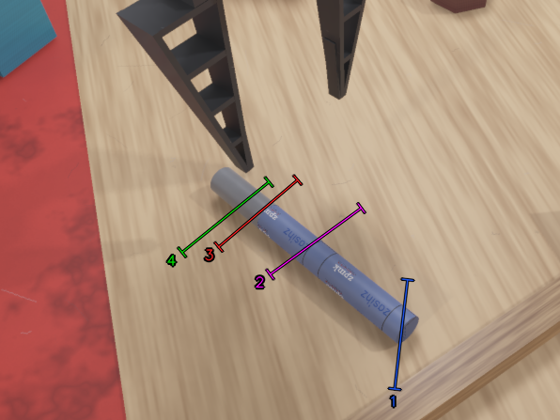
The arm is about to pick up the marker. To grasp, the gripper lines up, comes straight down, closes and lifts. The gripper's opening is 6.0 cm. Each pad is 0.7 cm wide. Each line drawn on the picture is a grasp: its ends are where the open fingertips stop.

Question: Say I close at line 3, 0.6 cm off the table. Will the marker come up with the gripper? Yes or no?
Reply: Yes
